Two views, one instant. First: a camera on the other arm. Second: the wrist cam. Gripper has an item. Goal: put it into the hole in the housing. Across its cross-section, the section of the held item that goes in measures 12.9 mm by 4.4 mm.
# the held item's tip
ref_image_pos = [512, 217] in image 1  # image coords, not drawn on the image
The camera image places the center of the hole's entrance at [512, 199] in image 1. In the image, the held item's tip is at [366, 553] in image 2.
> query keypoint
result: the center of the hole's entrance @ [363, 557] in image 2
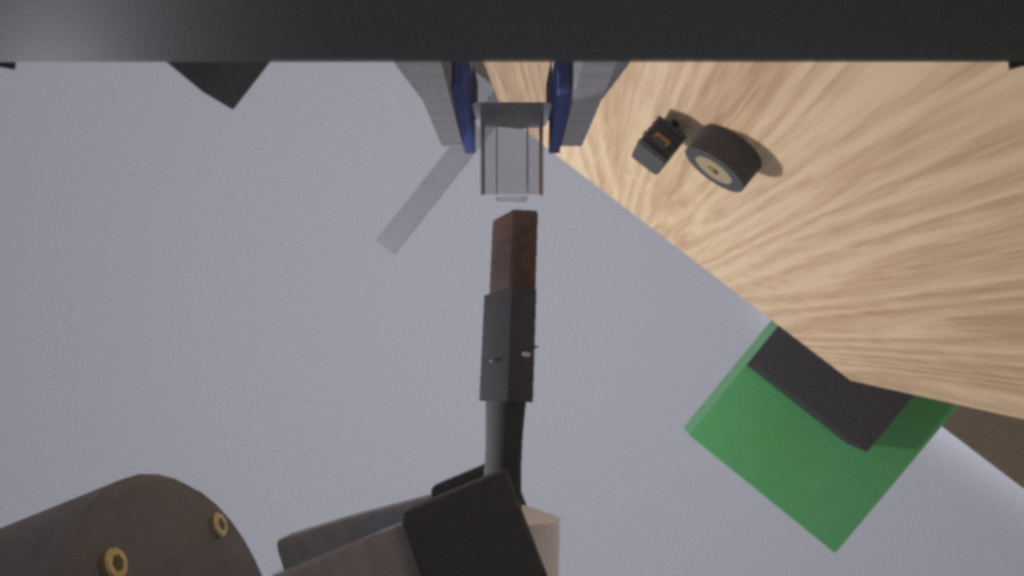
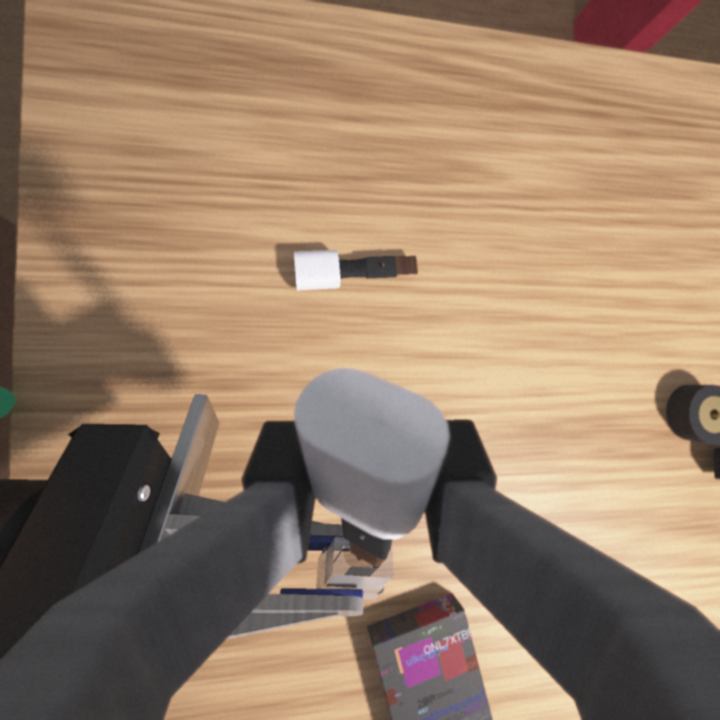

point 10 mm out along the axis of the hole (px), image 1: [512, 251]
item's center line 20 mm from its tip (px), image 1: [508, 319]
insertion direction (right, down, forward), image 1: [0.00, -1.00, -0.06]
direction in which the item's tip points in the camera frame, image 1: [0.04, -0.98, 0.19]
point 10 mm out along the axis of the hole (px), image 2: [371, 547]
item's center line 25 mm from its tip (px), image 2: [366, 529]
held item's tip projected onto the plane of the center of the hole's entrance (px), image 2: [363, 556]
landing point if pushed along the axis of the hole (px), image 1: [512, 199]
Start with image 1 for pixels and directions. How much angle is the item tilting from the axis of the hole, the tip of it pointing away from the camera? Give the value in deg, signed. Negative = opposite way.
14
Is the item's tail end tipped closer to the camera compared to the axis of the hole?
yes
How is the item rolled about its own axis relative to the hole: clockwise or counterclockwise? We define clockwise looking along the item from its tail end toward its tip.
clockwise
